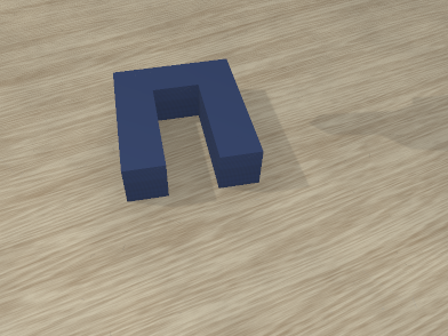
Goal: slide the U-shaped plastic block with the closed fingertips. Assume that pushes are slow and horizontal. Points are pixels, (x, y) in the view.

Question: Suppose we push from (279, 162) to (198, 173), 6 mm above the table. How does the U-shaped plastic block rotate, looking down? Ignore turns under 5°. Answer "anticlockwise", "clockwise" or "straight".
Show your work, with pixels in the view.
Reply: In the view, it goes mostly left.
The center of mass is at (180, 119). Projected to the push's height, it's at (180, 128).
The push's line passes below the center of mass.
Pushing left, below the center of mass, turns it clockwise.
Answer: clockwise
